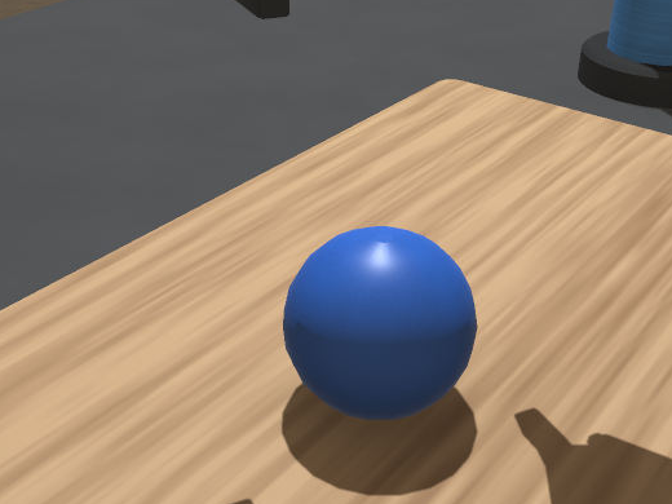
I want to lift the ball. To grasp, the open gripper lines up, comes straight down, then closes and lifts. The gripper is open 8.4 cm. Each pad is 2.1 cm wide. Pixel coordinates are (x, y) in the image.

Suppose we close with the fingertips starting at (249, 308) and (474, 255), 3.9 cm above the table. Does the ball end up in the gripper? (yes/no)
yes
